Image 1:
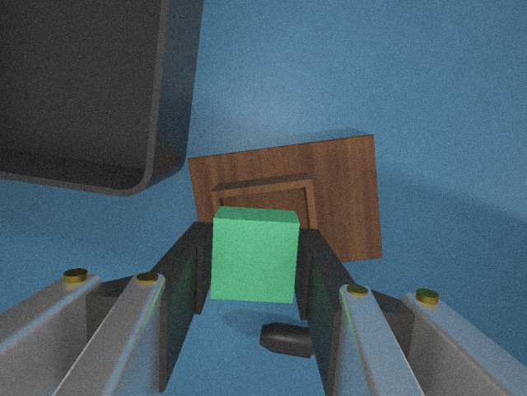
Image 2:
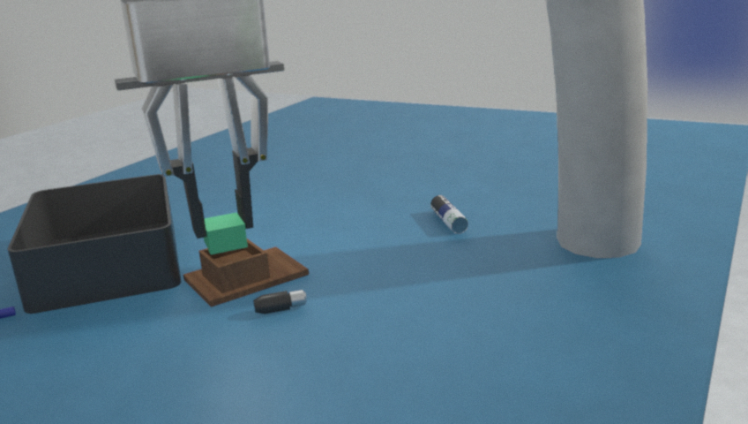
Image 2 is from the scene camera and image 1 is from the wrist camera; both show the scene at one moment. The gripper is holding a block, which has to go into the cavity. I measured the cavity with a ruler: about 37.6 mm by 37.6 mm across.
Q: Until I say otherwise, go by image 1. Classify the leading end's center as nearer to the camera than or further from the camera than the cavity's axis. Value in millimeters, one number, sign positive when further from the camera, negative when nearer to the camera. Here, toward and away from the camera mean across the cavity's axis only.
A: 2
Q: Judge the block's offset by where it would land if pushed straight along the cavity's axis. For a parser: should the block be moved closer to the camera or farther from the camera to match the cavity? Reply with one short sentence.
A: It should be moved closer to the camera.
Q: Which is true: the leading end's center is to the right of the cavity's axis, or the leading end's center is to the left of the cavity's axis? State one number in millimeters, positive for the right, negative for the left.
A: -5
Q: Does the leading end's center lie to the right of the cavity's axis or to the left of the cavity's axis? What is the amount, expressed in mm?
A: left, 5 mm
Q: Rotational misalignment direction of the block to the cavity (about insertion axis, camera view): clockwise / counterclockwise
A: clockwise
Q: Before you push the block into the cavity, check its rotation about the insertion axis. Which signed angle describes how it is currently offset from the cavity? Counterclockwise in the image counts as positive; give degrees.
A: -11°
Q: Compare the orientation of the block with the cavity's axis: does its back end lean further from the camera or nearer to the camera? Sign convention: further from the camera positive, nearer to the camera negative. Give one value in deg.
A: 0
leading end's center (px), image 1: [255, 244]
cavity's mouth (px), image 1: [267, 234]
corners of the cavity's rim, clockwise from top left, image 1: [219, 198], [305, 187], [314, 269], [231, 279]
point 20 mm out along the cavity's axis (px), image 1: [268, 249]
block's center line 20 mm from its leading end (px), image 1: [254, 261]
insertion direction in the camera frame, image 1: [0.00, -0.19, 0.98]
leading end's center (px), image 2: [225, 244]
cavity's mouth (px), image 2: [232, 251]
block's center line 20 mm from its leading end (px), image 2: [222, 222]
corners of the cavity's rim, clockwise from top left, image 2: [203, 250], [243, 239], [262, 252], [220, 265]
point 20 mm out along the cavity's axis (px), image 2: [229, 230]
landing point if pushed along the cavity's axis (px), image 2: [226, 253]
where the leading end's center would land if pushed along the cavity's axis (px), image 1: [255, 237]
